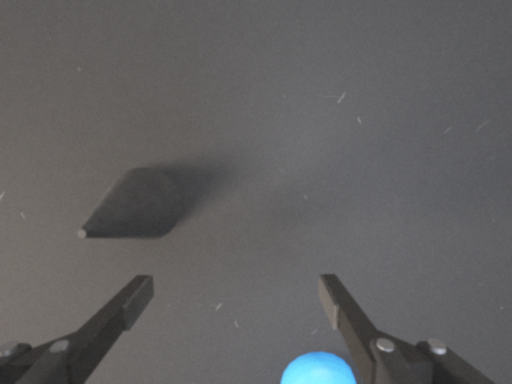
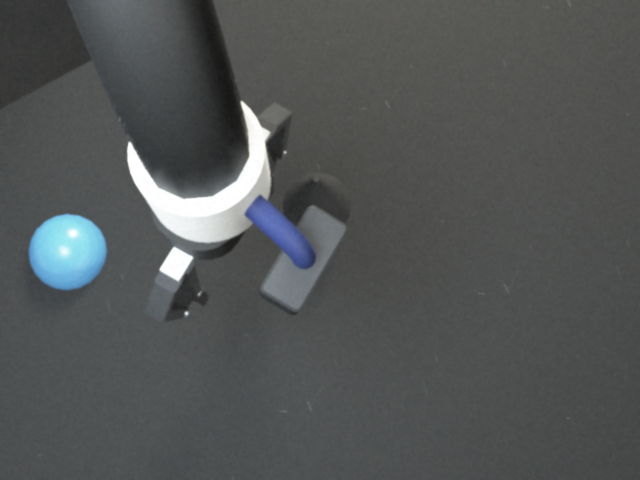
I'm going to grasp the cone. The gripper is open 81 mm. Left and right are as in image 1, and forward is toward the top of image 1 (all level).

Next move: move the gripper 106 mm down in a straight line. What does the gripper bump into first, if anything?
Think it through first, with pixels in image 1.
Path of the gripper's tip: (236, 285) to (245, 225)
Height above the table: 64 mm to -42 mm
After 64 mm, a finger hits the table at (297, 247).
Answer: The table
